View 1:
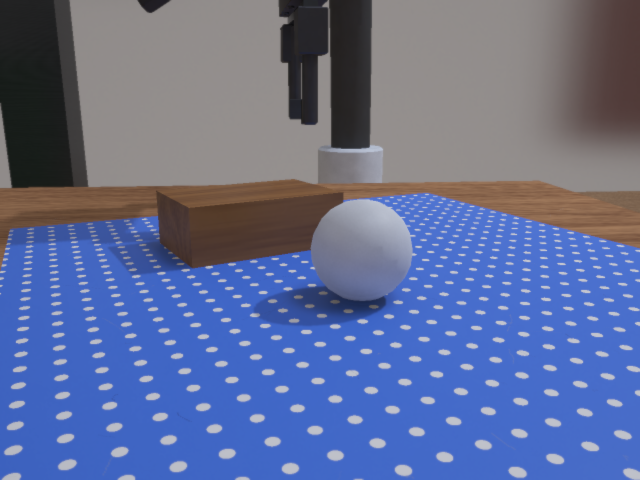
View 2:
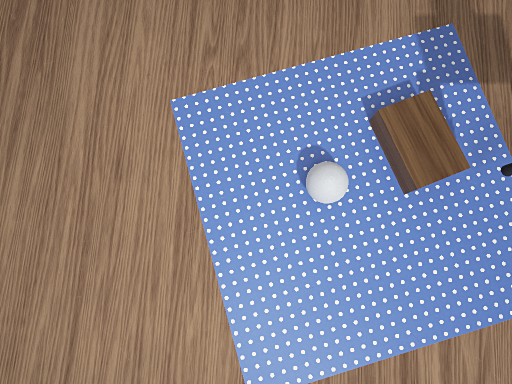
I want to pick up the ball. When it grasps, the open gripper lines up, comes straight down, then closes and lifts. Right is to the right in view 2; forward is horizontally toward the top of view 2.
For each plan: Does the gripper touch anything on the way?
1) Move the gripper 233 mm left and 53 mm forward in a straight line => No.
